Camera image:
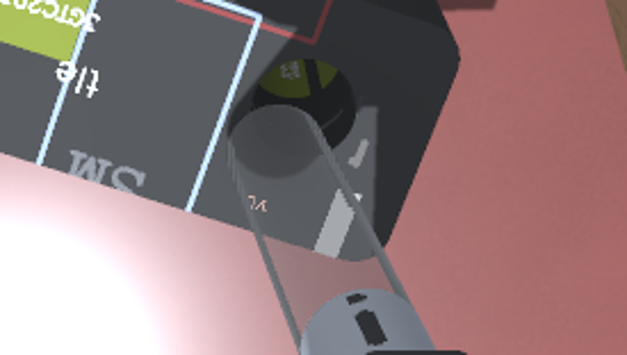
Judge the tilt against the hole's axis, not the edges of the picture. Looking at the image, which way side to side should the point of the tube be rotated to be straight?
Right
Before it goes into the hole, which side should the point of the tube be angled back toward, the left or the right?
It should be angled back toward the right.
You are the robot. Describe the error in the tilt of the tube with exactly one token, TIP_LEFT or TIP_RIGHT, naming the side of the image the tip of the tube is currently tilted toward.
TIP_LEFT
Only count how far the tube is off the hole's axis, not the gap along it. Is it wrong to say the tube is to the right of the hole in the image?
Yes
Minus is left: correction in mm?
3.8 mm
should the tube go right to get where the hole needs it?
yes
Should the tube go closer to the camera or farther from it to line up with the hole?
Closer
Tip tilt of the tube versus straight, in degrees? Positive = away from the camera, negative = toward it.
-3°
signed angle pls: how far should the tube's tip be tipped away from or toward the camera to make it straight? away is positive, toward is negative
+3°
